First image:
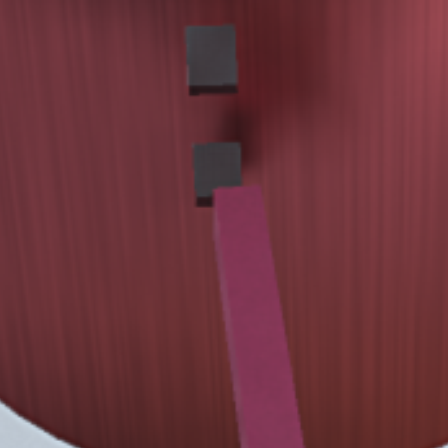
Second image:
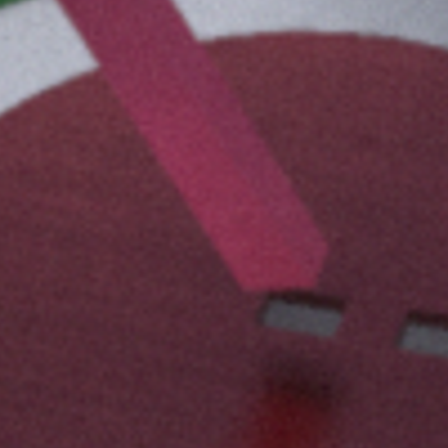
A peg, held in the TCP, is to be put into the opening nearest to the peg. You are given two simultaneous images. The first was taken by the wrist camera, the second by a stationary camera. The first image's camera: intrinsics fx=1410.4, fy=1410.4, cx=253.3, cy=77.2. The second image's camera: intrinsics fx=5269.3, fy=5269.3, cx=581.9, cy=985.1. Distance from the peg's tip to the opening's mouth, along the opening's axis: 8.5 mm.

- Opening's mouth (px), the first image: (217, 174)
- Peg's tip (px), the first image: (236, 211)
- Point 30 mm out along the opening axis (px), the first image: (213, 327)
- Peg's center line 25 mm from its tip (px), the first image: (264, 401)
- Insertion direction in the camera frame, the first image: [-0.01, -0.44, 0.90]
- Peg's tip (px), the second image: (286, 268)
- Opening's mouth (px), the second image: (301, 310)
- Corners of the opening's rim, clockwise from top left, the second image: (269, 284), (349, 298), (332, 337), (252, 323)
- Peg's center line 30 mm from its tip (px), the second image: (157, 66)
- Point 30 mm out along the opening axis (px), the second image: (270, 96)
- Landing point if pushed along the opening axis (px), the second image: (294, 326)
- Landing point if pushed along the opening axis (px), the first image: (236, 173)
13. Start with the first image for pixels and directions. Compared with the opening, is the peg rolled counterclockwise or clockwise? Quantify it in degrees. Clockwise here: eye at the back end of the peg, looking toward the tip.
Clockwise, 2 deg
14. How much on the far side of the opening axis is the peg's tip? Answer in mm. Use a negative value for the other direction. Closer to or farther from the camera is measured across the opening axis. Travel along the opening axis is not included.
0
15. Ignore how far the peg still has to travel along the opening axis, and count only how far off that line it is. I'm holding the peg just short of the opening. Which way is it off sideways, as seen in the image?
Right.
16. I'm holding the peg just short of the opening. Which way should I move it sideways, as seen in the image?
Left.
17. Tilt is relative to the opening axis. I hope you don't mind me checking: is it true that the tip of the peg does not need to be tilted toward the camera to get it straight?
Yes
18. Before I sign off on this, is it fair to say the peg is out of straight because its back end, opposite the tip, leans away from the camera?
Yes
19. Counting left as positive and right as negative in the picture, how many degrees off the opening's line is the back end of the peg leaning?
-7°
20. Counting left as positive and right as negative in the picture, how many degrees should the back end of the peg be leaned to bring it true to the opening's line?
7°
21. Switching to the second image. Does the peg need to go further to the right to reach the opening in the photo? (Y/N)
Y
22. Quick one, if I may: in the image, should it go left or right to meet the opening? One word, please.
right
